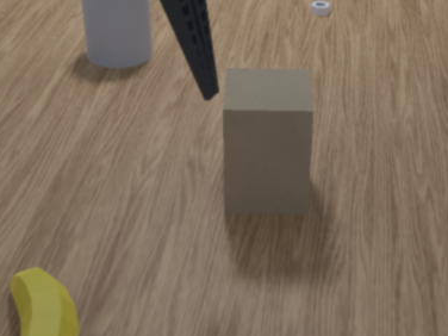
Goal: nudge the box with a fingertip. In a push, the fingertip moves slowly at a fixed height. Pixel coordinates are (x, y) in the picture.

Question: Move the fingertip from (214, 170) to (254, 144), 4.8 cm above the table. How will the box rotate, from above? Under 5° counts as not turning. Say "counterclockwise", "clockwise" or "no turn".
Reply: clockwise
